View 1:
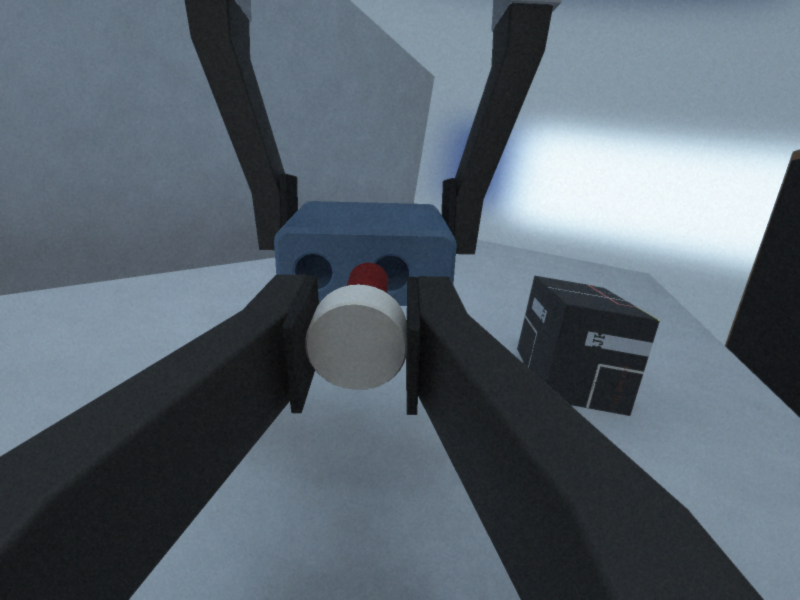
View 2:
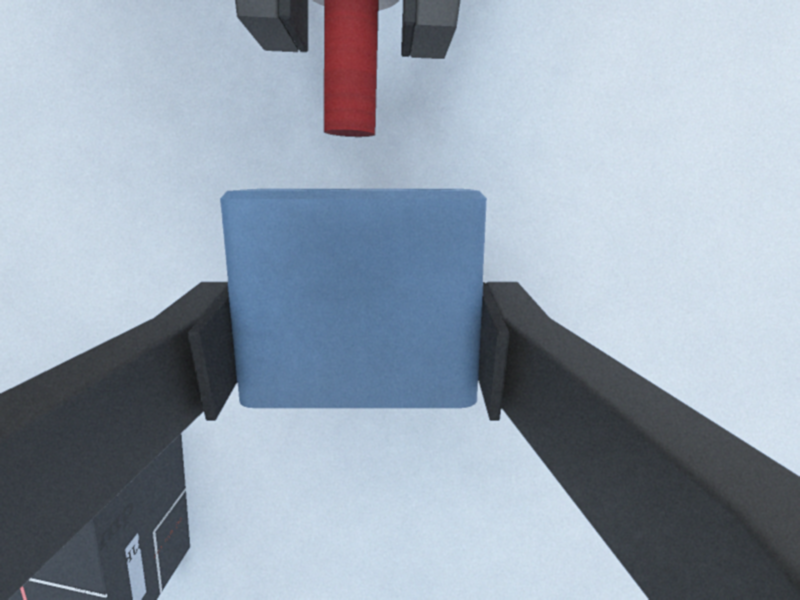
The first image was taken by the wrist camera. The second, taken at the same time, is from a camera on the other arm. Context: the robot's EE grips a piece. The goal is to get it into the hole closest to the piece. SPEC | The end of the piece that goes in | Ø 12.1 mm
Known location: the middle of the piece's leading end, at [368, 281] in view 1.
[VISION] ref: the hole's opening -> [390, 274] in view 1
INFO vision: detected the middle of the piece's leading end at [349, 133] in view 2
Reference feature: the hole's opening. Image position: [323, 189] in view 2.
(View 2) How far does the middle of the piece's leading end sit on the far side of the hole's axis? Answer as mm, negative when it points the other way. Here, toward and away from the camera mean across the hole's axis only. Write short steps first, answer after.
View 2: leading end at [349, 133], hole at [323, 189]
View 1: leading end at [368, 281], hole at [390, 274]
Let g be the gap along the axis, d the offset away from view 2's camera, and s the offset to the right in view 2
s ≈ 6.7 mm
In view 2 it looks 12.7 mm out along the axis: 1.0 g + 0.02 d = 12.7
In view 1 it looks 1.9 mm out along the axis: 0.32 g + 0.95 d + 0.06 s = 1.9
Solving: g = 12.8 mm, d = -2.7 mm
Final answer: -2.7

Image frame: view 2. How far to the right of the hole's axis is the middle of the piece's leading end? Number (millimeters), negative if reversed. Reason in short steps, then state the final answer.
Leading end at [349, 133], hole at [323, 189]
Gap along the axis ≈ 12.8 mm
Pushed straight in, it lands at [351, 189]
Its miss has a component of 27.7 px right
Scale that way ≈ 4.17 px/mm
Offset = 27.7 / 4.17 = 6.6 mm
Final answer: 6.6

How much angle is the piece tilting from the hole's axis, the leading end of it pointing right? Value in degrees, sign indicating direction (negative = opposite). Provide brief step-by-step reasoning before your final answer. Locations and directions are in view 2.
Leading end at [349, 133]
20 mm back along its center line: [351, 39]
If it were straight, that would be at [347, 38]
The difference has a component of 3.9 px right
At about 4.51 px/mm, that's 3.9 / 4.51 = 0.9 mm
Its back end leans asin(0.9 / 20) = 3° that way, so its leading end points left
Final answer: -3

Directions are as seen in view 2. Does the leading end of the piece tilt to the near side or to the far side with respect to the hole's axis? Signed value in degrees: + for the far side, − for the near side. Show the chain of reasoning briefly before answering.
If it were straight, the piece would be seen about 95° from end-on
It's seen about 98° from end-on
Its back end leans 98 - 95 = 3° to the far side, so its leading end points to the near side
Final answer: -3
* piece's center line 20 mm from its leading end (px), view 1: [363, 310]
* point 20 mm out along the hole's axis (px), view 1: [391, 296]
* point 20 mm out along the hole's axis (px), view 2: [319, 101]
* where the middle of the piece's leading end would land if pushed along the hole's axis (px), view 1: [369, 268]
